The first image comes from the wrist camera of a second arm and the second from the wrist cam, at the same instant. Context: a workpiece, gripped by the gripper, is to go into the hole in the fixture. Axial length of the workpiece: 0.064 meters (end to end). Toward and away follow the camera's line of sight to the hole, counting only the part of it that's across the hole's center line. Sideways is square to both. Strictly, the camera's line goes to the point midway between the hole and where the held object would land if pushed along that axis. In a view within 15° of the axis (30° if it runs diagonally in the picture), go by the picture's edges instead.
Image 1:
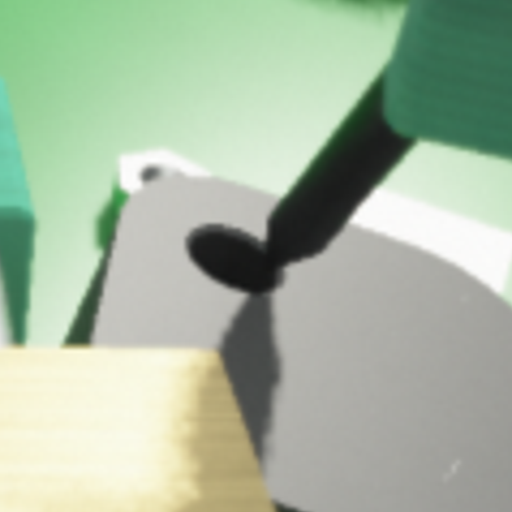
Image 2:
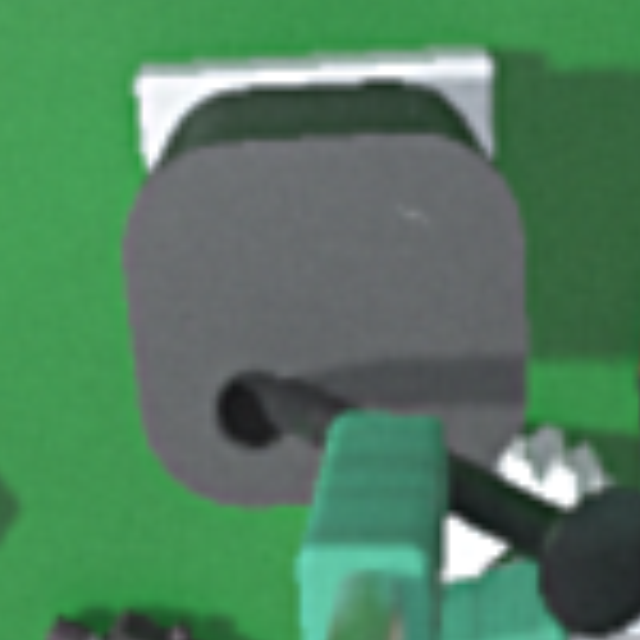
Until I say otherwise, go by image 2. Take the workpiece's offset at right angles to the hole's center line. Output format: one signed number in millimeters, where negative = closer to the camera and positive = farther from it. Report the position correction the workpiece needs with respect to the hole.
2.8

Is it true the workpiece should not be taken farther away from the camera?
No

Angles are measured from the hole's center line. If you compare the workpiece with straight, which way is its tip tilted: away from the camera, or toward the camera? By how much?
Away from the camera, 5 degrees

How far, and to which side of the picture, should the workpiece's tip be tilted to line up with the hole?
25° to the right

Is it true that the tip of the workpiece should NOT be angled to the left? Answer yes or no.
yes
